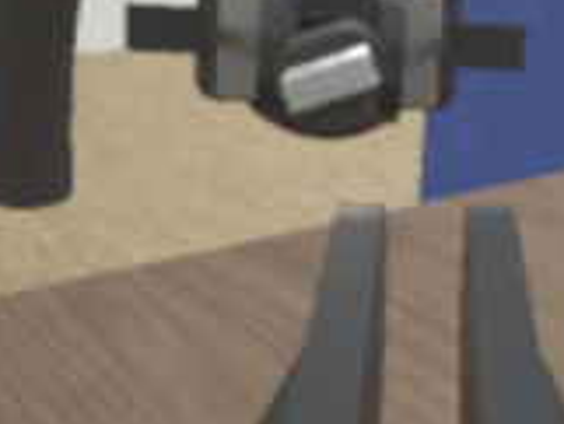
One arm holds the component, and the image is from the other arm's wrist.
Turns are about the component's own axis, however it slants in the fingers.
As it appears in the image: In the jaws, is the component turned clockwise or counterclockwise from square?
counterclockwise

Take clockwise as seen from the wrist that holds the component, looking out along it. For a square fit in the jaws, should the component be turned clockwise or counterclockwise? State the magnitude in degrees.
counterclockwise, 21.4°

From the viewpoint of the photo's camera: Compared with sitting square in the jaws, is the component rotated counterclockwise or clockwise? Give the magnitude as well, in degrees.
counterclockwise, 21.4°

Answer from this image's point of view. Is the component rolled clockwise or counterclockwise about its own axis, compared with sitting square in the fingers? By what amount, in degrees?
counterclockwise, 21.4°
